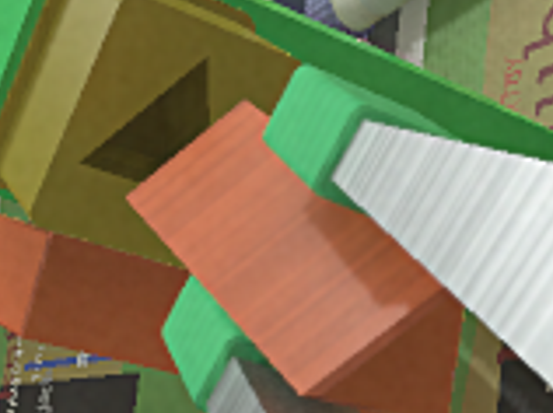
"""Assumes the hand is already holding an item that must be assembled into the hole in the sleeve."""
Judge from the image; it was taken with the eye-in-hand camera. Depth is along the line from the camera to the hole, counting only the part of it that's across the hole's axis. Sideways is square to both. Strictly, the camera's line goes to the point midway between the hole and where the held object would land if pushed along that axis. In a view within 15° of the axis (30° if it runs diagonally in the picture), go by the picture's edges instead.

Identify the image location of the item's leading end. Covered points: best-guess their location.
(202, 176)

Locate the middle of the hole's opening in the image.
(166, 143)

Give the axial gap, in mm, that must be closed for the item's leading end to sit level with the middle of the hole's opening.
14.2 mm

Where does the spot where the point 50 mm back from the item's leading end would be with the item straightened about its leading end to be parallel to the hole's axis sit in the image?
(407, 365)

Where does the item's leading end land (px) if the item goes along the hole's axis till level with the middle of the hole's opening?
(163, 140)
